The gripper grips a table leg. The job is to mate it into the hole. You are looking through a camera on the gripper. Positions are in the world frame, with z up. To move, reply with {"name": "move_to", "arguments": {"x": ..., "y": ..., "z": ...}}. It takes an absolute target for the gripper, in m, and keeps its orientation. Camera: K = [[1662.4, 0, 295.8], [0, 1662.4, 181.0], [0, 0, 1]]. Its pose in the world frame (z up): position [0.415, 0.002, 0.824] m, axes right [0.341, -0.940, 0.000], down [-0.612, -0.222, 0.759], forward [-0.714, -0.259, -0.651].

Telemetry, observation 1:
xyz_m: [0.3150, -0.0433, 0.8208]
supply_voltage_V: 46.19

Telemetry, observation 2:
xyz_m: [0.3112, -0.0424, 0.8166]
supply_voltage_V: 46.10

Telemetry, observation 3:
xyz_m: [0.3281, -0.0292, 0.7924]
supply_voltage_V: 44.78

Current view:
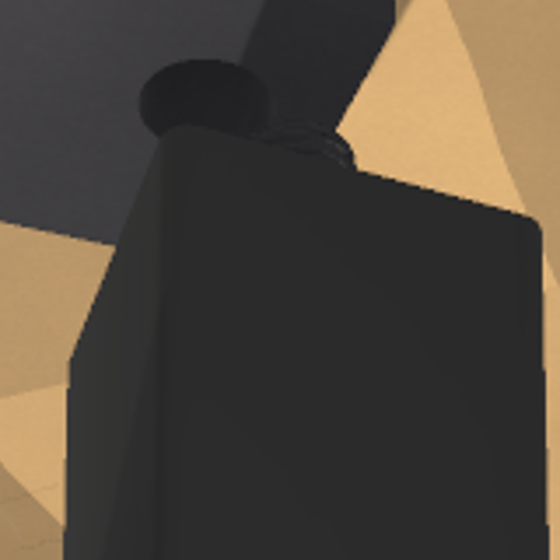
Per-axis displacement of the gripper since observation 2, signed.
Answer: [0.0169, 0.0132, -0.0242]
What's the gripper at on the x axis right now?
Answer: 0.3281
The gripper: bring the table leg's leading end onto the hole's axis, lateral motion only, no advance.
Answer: {"name": "move_to", "arguments": {"x": 0.3266, "y": -0.0220, "z": 0.7924}}
